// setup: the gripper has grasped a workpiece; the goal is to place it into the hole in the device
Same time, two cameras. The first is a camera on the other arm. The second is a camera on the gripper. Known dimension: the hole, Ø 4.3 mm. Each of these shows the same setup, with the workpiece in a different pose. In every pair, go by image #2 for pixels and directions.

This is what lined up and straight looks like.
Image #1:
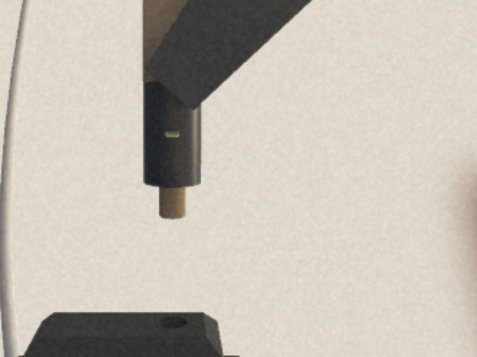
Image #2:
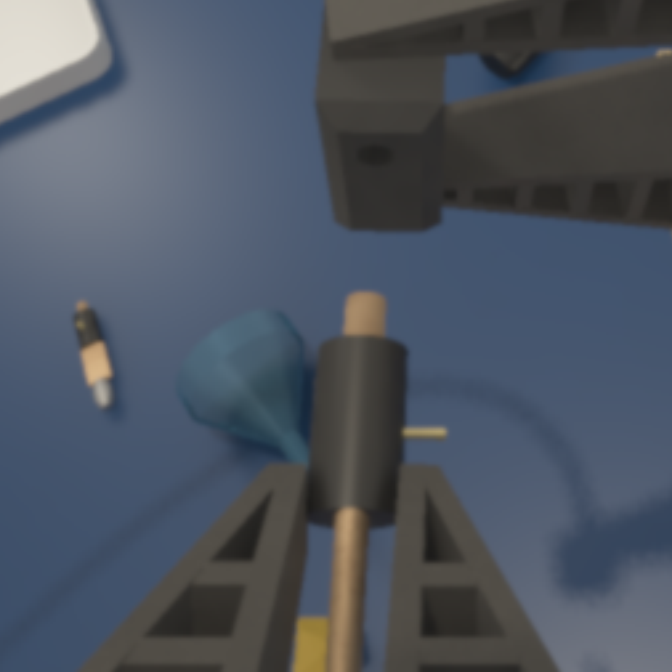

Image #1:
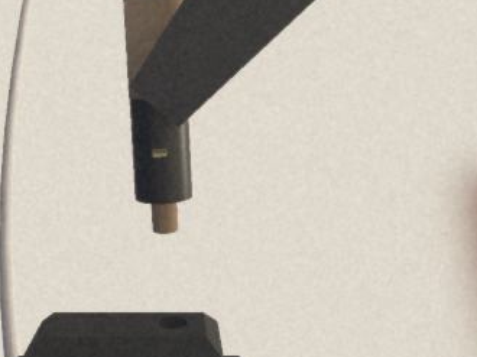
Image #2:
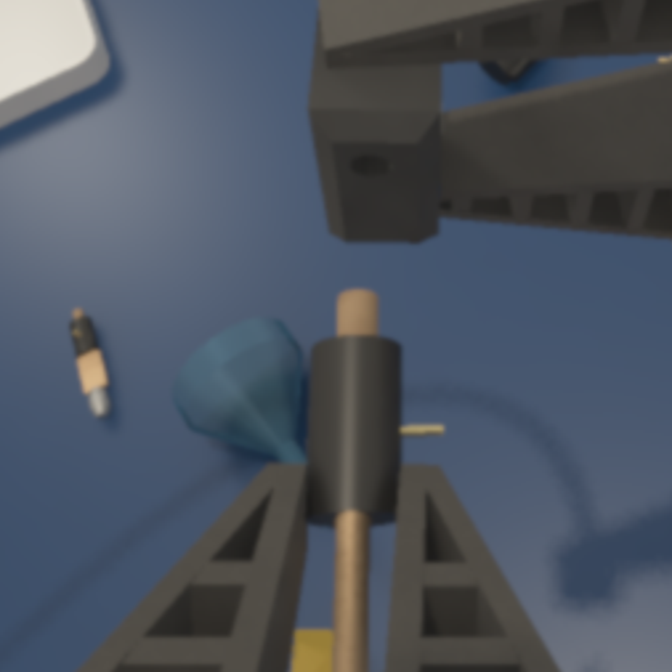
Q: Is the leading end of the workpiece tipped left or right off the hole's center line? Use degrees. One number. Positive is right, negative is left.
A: -2.5

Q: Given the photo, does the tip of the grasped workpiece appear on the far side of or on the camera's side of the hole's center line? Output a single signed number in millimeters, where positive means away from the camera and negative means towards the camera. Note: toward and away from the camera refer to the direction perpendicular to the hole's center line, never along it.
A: 1

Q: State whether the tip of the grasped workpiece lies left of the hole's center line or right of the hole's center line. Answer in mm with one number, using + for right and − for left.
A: 0

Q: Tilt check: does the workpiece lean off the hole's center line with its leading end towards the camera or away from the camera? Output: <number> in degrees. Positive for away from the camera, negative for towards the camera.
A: -2.7

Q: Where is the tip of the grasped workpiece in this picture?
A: (358, 296)

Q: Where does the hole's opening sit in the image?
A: (370, 166)

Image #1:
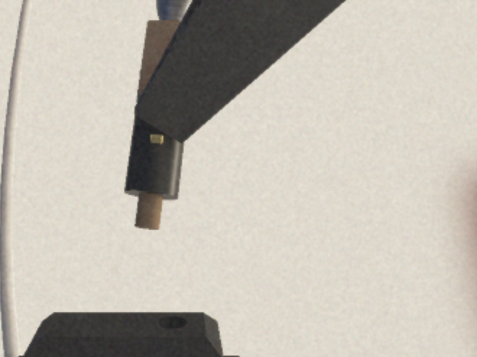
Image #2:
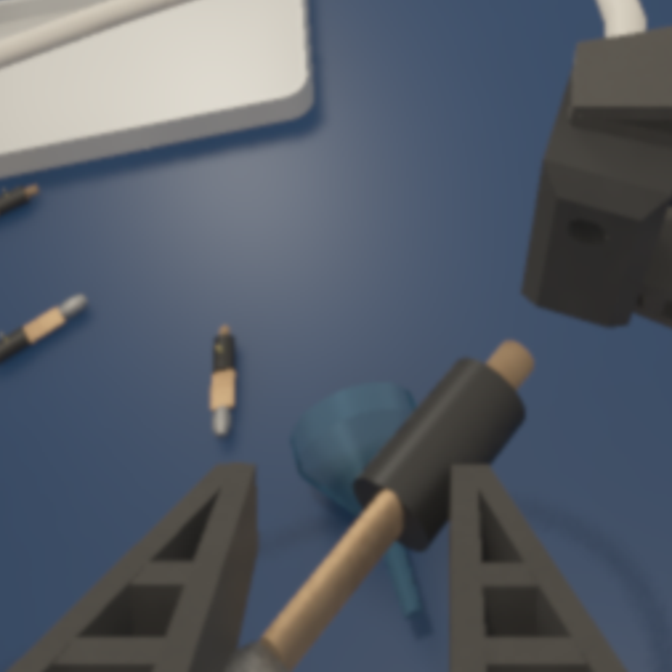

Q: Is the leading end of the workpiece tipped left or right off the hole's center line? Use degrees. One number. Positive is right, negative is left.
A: 19.7

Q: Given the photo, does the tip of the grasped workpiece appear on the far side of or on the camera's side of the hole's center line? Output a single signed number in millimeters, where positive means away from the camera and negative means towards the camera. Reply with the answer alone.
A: 4

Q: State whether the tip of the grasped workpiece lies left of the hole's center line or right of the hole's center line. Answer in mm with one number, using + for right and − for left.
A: -3

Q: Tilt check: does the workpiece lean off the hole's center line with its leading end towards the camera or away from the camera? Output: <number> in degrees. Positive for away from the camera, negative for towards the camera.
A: 6.2

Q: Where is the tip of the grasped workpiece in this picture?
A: (518, 355)

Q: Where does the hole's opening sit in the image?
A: (586, 232)

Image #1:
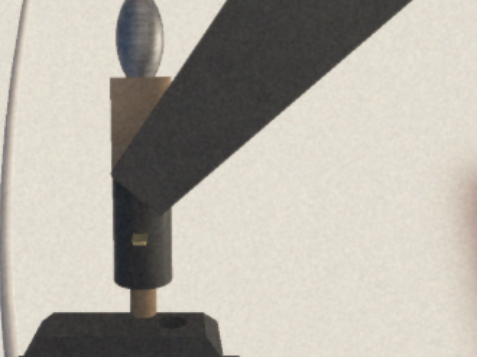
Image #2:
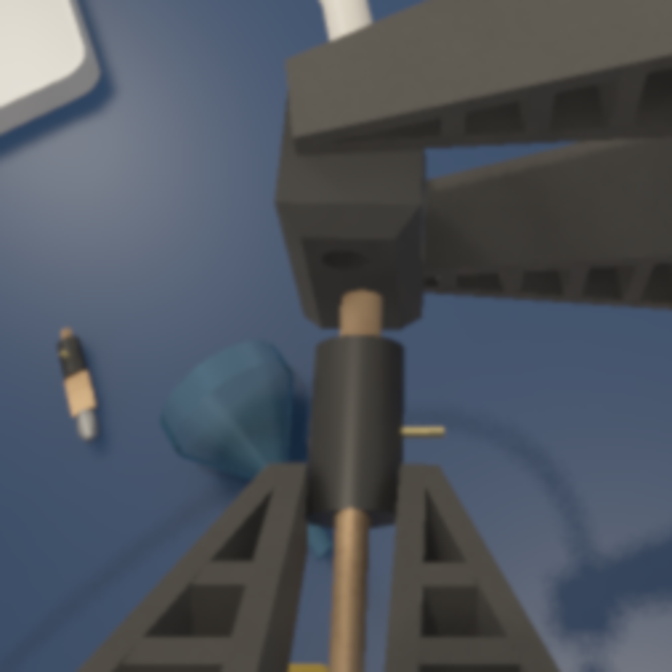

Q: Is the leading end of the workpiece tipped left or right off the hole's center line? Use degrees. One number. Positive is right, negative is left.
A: -1.2

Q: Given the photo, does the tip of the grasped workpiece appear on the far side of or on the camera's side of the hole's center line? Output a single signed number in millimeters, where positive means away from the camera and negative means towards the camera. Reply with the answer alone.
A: 4

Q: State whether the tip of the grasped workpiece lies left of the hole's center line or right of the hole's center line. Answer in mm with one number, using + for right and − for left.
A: 2

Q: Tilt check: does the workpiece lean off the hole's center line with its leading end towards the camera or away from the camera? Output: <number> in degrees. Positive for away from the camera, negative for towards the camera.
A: -0.5

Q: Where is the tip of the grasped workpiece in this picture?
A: (362, 298)

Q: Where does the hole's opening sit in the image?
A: (344, 260)

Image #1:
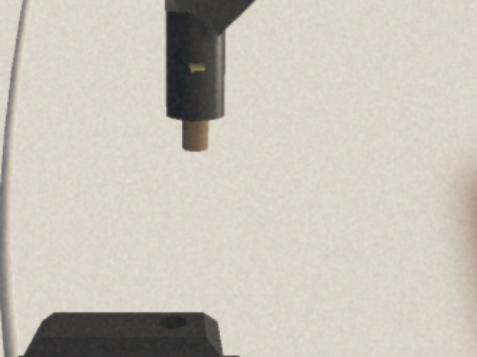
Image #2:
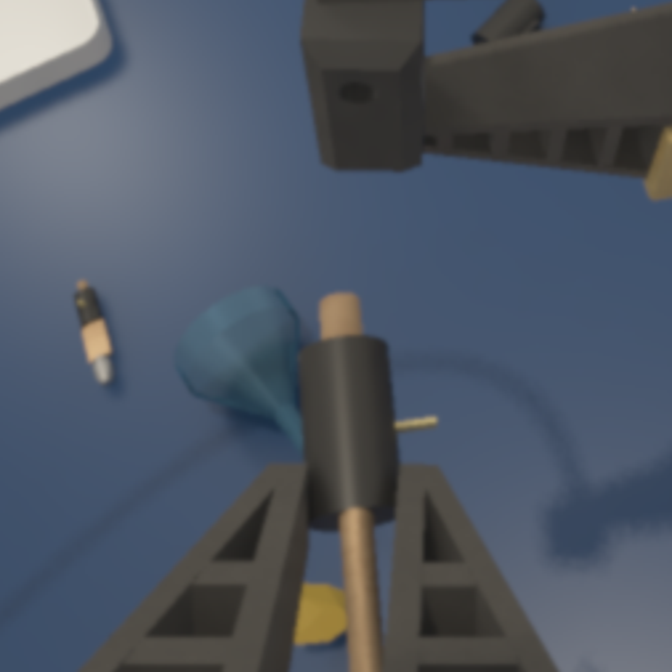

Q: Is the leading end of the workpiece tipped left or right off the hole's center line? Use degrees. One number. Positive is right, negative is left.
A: -8.4

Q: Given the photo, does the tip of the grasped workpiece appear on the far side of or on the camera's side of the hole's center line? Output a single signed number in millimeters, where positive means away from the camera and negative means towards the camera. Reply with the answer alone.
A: -3

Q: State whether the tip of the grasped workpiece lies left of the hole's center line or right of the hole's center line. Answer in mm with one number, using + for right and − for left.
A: 0

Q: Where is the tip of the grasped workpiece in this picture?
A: (339, 300)

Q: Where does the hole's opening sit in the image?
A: (357, 93)
